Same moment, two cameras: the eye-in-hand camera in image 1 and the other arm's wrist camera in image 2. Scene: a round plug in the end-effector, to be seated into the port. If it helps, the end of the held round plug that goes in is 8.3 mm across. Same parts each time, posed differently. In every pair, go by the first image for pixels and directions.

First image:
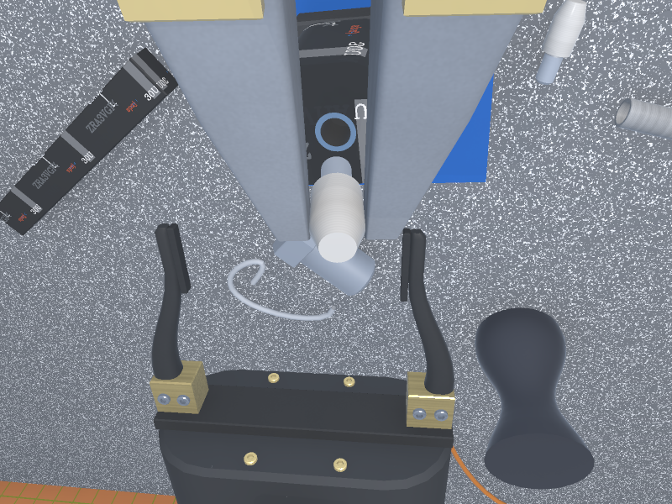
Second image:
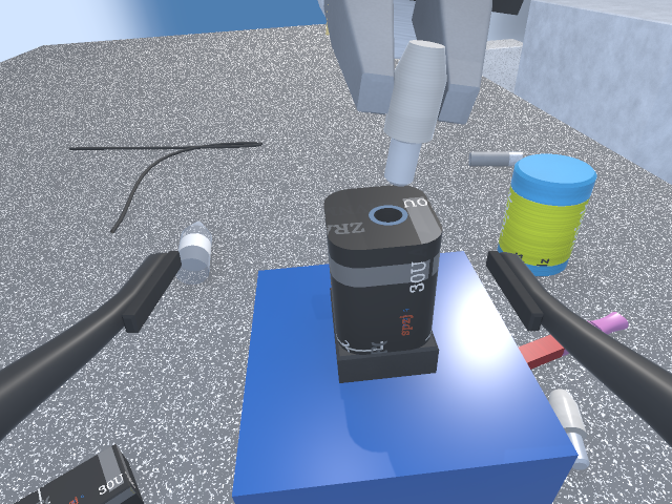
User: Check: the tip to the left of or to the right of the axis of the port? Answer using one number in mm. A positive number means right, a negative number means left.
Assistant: 3
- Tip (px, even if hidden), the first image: (336, 167)
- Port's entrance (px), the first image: (335, 132)
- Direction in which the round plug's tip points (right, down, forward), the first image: [-0.01, -0.62, 0.78]
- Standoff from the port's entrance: 13 mm

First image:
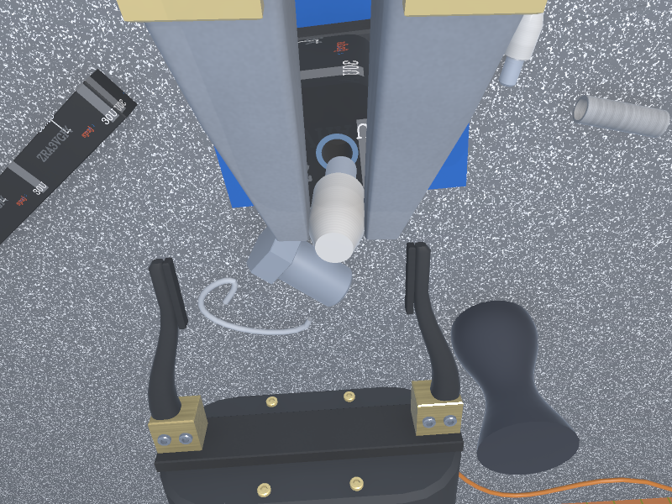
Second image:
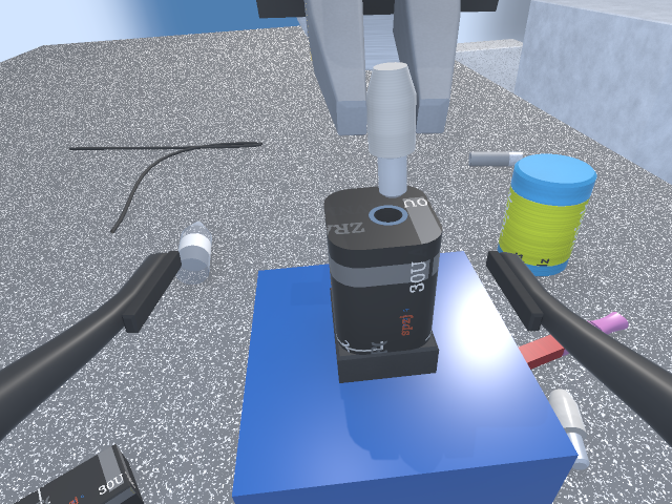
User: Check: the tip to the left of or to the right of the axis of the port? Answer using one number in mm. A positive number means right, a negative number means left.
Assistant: 1
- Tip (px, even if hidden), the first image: (341, 167)
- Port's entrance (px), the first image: (337, 153)
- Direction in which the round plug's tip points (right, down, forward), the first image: [0.05, -0.63, 0.78]
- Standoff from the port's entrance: 8 mm
